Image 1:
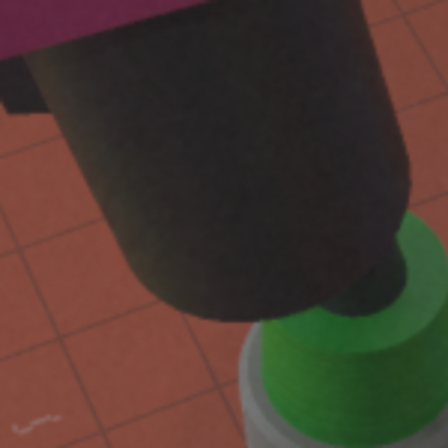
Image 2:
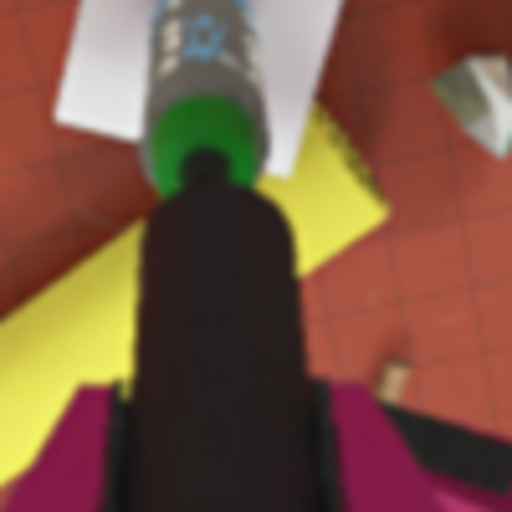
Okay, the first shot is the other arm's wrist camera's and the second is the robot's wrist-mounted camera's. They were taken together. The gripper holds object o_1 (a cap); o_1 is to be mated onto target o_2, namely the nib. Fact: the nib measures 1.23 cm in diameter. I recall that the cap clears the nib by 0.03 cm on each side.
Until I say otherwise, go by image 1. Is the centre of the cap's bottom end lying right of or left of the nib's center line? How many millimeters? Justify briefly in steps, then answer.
Leading end at [264, 198], nib at [351, 209]
Gap along the axis ≈ 3.9 mm
Pushed straight on, it lands at [268, 241]
Its miss has a component of 84.9 px left
Scale that way ≈ 17.85 px/mm
Offset = 84.9 / 17.85 = 4.8 mm
=> 4.8 mm left
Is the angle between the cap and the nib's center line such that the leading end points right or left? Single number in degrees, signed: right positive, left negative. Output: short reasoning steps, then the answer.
Leading end at [264, 198]
10 mm back along its center line: [218, 86]
If it were straight, that would be at [251, 79]
The difference has a component of 32.8 px left
At about 19.57 px/mm, that's 32.8 / 19.57 = 1.7 mm
Its back end leans asin(1.7 / 10) = 10° that way, so its leading end points right
=> 10
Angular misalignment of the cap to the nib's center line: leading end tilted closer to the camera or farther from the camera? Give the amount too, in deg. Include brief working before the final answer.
If it were straight, the cap would be seen about 38° from end-on
It's seen about 38° from end-on
Its back end leans 38 - 38 = 0°
=> 0°
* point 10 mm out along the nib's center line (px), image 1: [344, 95]
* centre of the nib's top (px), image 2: [206, 191]
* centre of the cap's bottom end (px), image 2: [218, 248]
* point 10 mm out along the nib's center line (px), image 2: [206, 223]
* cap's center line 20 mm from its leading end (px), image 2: [219, 357]
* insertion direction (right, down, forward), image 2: [-0.01, -0.41, 0.91]
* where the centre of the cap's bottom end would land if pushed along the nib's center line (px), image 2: [217, 235]
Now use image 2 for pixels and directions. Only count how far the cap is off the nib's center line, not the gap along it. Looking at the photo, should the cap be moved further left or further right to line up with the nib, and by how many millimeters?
Further left, 1.1 mm
